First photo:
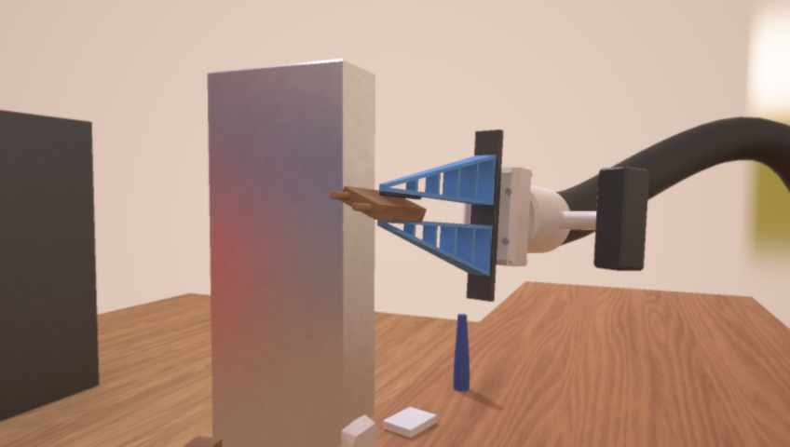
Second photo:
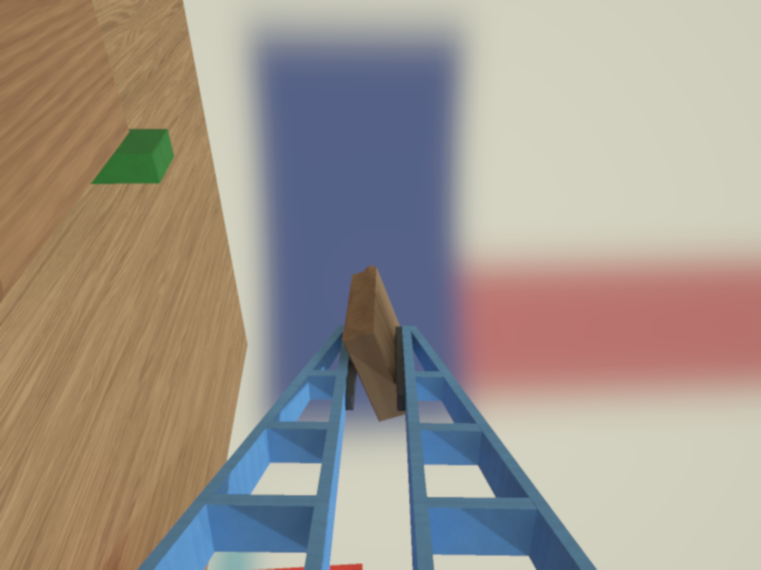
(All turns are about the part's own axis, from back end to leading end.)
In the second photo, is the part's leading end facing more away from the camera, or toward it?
away
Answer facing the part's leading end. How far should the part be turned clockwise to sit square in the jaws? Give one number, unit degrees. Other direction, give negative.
-20
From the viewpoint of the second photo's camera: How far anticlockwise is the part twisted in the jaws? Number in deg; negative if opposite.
20
